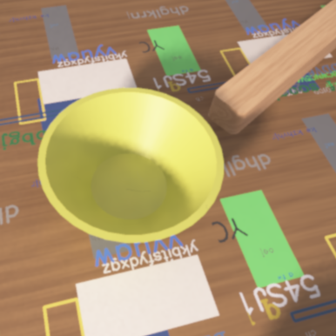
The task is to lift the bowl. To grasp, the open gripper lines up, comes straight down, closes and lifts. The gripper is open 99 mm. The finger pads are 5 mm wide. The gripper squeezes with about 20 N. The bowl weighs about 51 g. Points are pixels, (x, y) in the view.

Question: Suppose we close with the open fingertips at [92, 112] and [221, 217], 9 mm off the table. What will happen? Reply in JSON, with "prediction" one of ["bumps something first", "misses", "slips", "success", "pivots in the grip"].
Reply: {"prediction": "success"}
